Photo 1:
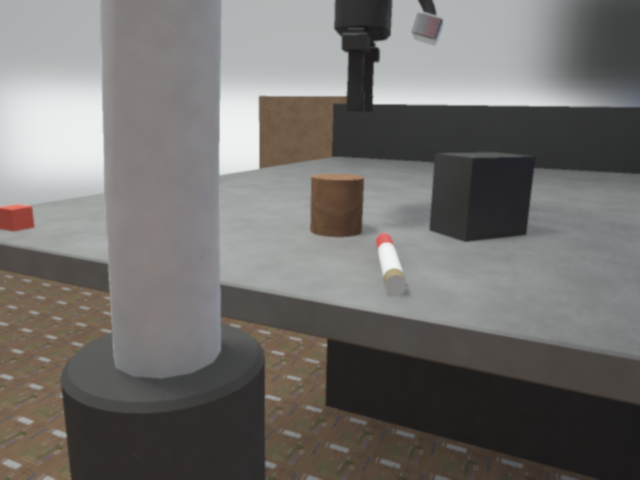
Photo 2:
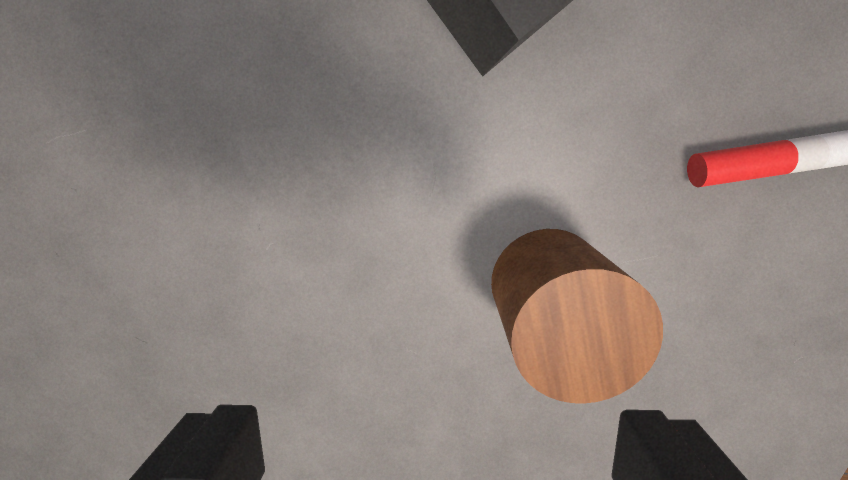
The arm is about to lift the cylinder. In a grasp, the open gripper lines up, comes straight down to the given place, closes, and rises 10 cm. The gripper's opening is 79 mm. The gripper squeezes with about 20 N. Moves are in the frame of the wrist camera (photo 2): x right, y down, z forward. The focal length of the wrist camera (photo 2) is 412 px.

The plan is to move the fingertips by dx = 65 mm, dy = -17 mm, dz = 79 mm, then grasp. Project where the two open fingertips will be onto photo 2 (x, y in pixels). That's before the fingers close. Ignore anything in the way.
(491, 307) and (684, 308)

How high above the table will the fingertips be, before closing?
52 mm

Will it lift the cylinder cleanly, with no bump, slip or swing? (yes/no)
yes

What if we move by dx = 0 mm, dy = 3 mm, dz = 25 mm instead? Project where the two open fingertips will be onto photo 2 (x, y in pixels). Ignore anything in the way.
(296, 408) and (573, 411)

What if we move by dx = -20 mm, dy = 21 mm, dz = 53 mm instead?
(263, 426) and (486, 429)
